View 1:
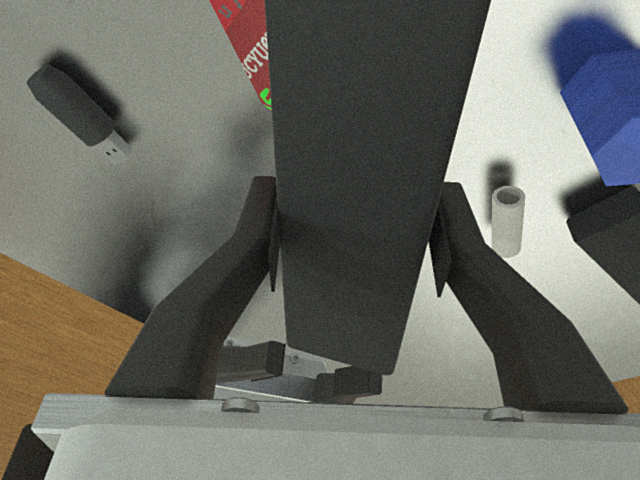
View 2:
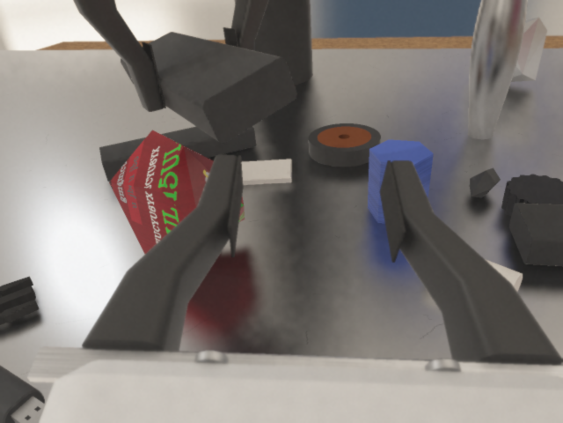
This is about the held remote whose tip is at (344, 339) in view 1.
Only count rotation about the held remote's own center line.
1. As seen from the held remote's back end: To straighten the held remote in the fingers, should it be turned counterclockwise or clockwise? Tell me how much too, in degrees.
counterclockwise, 16°
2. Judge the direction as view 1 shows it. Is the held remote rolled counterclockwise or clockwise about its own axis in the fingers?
clockwise
